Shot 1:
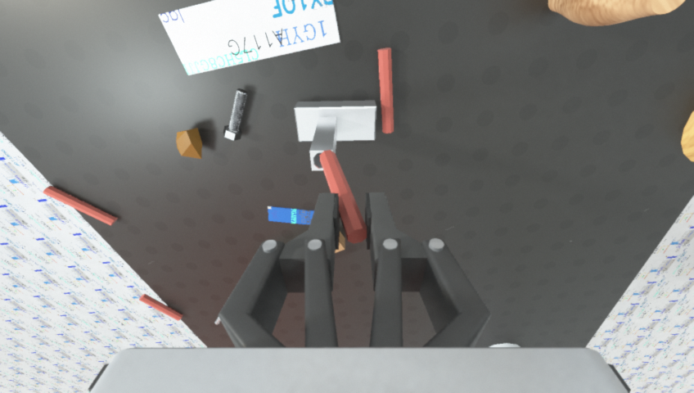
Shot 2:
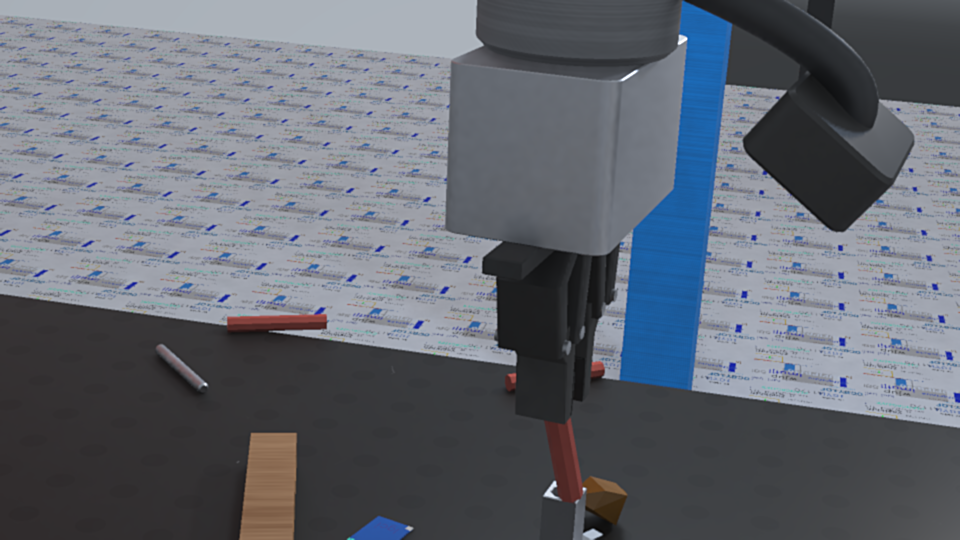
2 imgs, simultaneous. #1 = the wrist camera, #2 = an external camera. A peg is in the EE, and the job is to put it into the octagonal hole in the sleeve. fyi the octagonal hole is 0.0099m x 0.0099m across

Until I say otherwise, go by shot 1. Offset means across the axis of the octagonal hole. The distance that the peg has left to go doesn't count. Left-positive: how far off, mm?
-2.8 mm

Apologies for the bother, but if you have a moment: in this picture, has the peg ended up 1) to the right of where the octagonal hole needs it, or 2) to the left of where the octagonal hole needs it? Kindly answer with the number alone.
1

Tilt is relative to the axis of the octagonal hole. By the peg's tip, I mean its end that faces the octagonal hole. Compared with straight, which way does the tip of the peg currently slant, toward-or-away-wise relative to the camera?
Toward the camera

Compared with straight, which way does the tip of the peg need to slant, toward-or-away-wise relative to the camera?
Away from the camera

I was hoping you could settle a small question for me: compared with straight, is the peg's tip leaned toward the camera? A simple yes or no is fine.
Yes

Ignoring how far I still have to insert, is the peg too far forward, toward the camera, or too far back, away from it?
It's too far forward.

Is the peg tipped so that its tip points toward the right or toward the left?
Its tip points toward the left.
